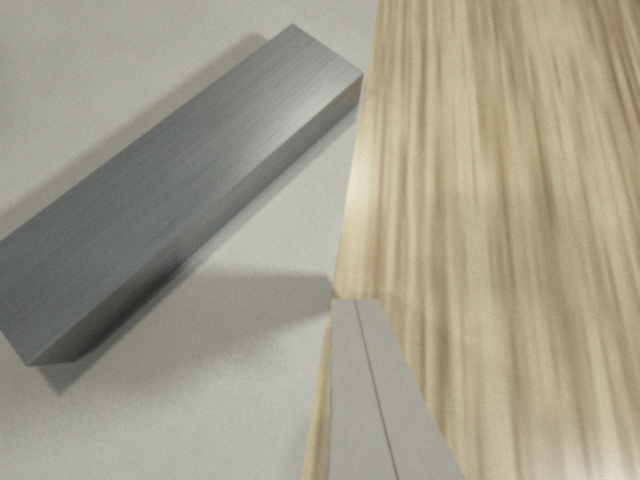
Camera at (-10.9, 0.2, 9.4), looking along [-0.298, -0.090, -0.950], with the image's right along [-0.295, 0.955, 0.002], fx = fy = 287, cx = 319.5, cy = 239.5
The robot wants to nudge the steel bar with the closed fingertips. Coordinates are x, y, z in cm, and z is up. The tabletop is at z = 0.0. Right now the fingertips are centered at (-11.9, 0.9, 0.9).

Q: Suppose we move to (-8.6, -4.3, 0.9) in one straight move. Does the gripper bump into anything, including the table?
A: No

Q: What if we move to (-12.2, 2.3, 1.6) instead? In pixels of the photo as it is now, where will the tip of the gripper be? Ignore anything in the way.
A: (410, 311)

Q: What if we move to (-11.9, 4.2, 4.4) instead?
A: (567, 349)

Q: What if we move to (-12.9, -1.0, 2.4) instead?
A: (296, 242)

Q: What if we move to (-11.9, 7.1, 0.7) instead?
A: (567, 376)

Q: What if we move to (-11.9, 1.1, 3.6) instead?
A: (377, 299)
